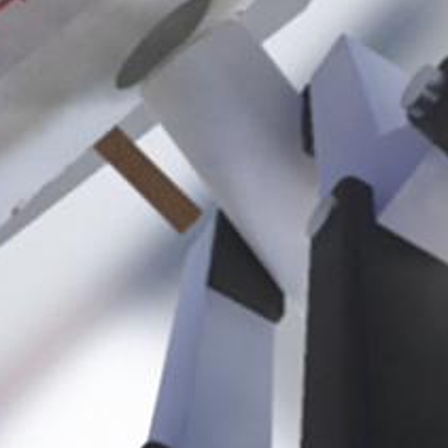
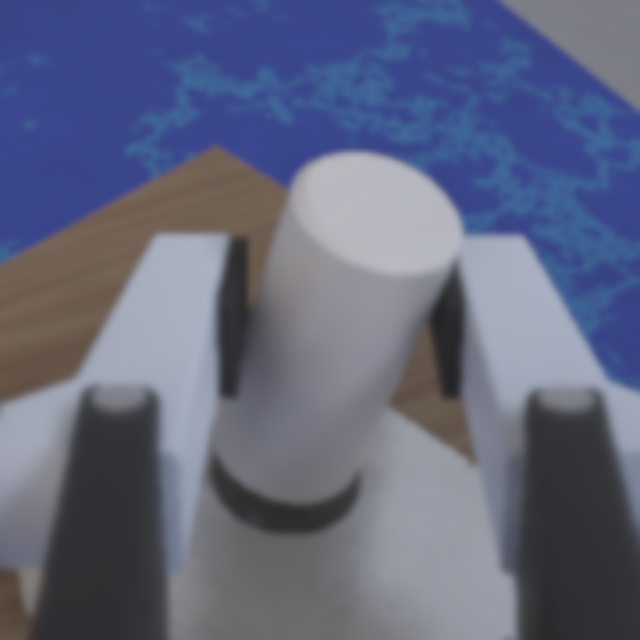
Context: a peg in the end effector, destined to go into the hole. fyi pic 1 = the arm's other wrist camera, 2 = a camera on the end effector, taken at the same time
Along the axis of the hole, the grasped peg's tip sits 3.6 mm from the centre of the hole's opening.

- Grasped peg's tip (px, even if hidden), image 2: (284, 447)
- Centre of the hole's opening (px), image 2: (285, 476)
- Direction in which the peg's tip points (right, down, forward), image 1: [-0.60, -0.79, 0.11]
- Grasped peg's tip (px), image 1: (188, 54)
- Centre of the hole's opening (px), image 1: (164, 42)
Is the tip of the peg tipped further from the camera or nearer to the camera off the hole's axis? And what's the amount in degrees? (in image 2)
Further, 1°
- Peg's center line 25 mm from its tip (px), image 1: (289, 189)
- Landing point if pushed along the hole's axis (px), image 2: (281, 466)
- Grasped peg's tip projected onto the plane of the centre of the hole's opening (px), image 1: (171, 38)
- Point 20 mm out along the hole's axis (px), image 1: (261, 135)
